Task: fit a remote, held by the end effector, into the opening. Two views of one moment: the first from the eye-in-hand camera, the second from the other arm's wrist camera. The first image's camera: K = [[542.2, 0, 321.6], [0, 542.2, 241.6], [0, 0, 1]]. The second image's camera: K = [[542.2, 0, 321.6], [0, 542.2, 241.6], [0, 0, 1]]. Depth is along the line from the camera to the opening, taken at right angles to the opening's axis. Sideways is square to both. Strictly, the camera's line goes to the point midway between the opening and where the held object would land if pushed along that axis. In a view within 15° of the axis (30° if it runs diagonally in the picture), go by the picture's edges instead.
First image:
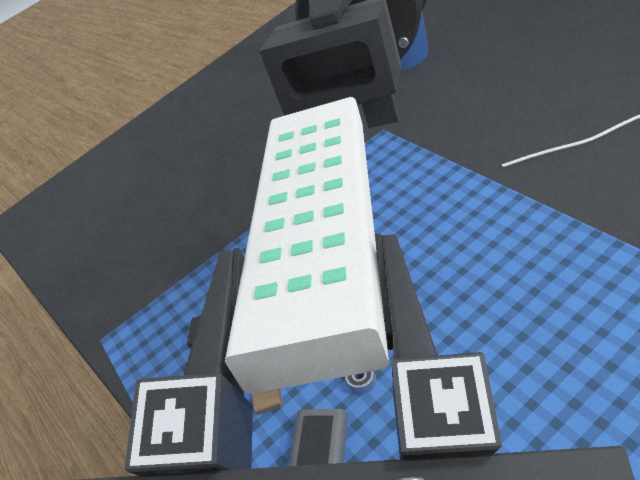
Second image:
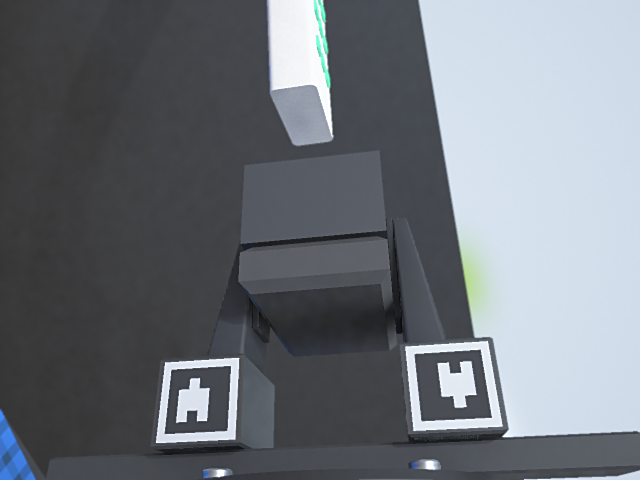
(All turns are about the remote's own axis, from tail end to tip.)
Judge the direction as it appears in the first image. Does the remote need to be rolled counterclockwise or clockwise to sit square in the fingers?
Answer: Clockwise
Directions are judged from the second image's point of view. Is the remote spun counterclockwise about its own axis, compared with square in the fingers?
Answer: No
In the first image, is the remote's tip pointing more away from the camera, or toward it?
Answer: Away
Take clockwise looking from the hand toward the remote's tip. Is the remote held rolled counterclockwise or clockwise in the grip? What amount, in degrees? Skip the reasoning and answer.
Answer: Counterclockwise, 10°
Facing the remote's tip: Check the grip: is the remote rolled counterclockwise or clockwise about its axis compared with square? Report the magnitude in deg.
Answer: Clockwise, 10°
